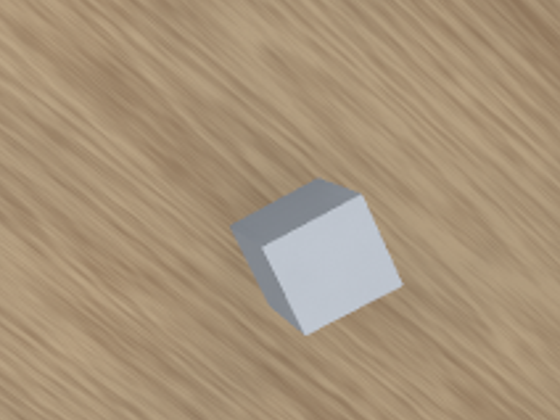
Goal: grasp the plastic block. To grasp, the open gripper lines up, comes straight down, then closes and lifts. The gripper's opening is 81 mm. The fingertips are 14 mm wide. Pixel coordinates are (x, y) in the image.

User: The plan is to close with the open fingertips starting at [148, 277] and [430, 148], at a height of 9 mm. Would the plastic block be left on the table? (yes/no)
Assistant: no
